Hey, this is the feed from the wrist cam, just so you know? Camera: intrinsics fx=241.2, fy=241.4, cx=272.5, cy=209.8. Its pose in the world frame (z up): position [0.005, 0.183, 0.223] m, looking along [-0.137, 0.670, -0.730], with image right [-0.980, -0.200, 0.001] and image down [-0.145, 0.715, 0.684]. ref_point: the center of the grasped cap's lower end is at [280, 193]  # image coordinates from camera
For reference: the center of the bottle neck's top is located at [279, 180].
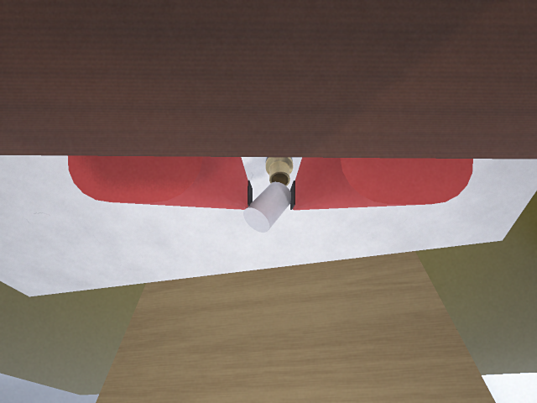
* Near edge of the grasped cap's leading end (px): [280, 182]
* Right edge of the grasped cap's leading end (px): [292, 197]
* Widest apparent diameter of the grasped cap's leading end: 28 px
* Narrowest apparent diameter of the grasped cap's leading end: 19 px
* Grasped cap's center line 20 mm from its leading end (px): [265, 210]
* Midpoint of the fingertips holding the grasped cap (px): [271, 199]
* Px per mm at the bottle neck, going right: 1.3
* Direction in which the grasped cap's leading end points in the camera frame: [0.51, -0.59, 0.62]
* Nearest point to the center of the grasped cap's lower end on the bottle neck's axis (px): [280, 191]
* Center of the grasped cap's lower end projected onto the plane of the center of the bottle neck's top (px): [279, 183]
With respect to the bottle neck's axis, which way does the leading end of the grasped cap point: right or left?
Right
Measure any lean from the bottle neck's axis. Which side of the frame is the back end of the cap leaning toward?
Left
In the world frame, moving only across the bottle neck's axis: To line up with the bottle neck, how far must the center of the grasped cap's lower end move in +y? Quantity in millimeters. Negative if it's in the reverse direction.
-2.4
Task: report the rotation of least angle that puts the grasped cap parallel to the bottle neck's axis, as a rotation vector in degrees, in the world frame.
[6, -30, 0]
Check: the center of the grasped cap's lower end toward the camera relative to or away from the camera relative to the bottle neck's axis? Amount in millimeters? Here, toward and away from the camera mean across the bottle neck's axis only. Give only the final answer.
Away, 2.5 mm
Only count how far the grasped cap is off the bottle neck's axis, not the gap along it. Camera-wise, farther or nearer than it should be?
Farther
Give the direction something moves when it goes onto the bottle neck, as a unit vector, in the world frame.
[0.00, 0.00, -1.00]
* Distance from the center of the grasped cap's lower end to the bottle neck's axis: 2.5 mm
